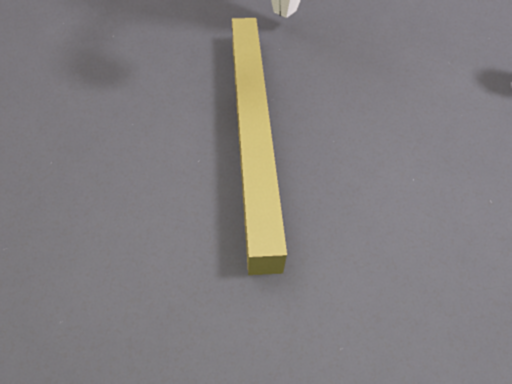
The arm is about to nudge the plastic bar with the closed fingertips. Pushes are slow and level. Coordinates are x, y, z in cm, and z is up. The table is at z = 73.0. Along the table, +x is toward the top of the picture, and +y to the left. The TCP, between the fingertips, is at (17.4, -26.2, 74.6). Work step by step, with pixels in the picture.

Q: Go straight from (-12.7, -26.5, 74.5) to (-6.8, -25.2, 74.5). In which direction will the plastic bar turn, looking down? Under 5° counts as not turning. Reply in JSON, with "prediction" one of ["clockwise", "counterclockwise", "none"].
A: Center of mass: (252, 122)
Path: (314, 323) to (285, 227)
The line of the push goes through the center of mass.
That leaves almost no lever to turn it.
Answer: {"prediction": "none"}
